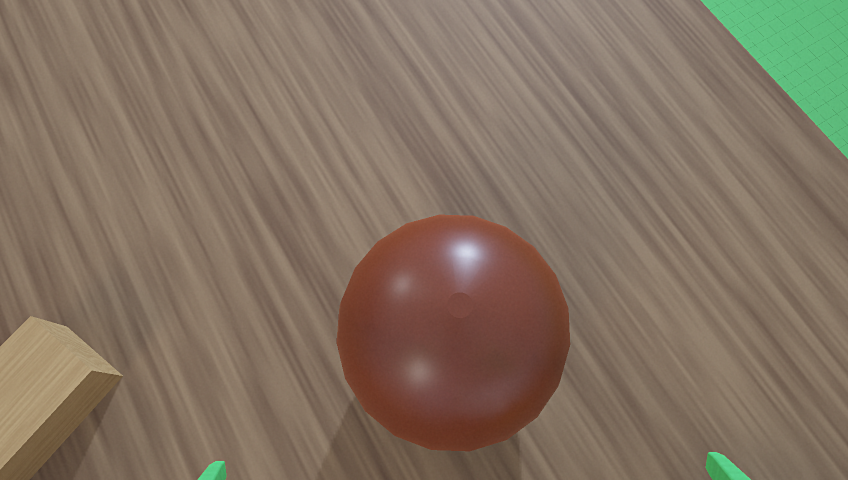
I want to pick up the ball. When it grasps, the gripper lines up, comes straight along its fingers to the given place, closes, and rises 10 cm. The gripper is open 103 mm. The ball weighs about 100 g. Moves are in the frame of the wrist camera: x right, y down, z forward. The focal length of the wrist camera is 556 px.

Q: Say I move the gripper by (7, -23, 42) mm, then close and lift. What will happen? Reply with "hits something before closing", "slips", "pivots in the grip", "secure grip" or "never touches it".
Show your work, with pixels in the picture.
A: Open fingertips: (301, 330) and (657, 325)
Their height above the table: 43 mm
Way in: clear.
The fingers overlap it by 26 mm from their tips.
Width at the pads: 66 mm
Once gripped, the pads press on it about 10° from head-on.
Weight: about 100 g
Center of mass: (452, 329)
The pads can hold that.
Answer: secure grip

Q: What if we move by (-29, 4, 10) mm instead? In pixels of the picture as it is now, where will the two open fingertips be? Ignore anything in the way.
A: (116, 470) and (561, 462)

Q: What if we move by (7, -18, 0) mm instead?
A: (260, 385) and (741, 377)
